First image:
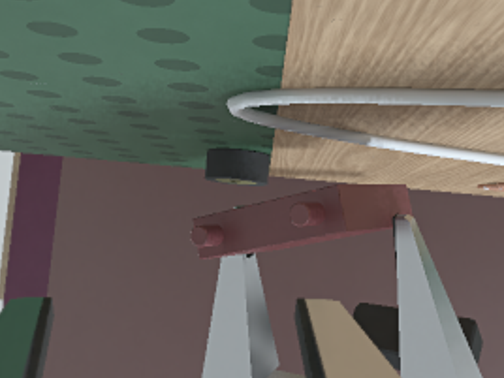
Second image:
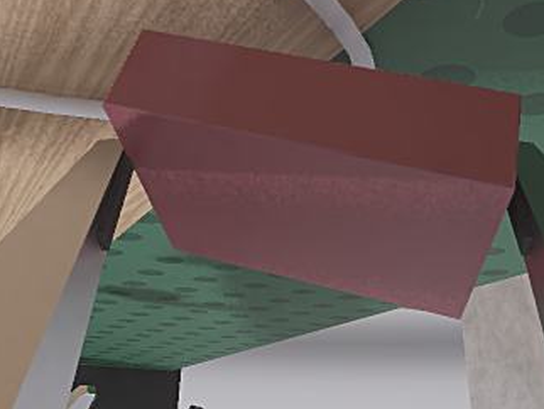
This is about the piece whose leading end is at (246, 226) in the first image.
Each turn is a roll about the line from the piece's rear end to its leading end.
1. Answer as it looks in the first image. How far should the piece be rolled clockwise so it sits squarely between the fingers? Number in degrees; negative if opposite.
+14
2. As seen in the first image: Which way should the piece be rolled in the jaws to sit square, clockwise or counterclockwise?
clockwise
